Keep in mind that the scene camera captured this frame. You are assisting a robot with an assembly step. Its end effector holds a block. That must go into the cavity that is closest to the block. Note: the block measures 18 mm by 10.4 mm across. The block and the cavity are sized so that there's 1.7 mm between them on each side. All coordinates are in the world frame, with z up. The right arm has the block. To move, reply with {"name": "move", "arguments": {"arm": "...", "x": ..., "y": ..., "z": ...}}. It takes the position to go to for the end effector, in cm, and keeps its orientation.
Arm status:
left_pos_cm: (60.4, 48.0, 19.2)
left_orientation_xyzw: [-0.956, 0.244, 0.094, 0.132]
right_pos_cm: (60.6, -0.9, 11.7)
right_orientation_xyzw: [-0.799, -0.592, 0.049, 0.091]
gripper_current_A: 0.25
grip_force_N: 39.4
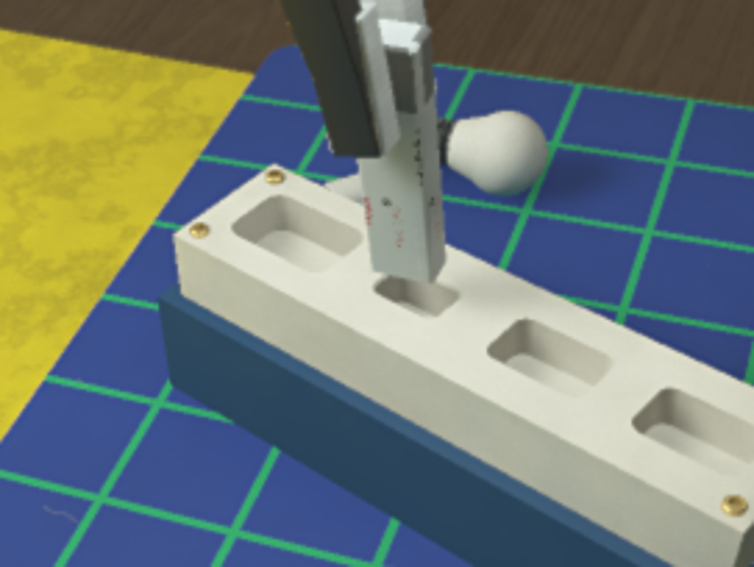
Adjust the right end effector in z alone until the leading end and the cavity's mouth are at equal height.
{"name": "move", "arguments": {"arm": "right", "x": 60.6, "y": -0.9, "z": 10.5}}

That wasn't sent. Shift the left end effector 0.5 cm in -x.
{"name": "move", "arguments": {"arm": "left", "x": 59.9, "y": 48.0, "z": 19.2}}
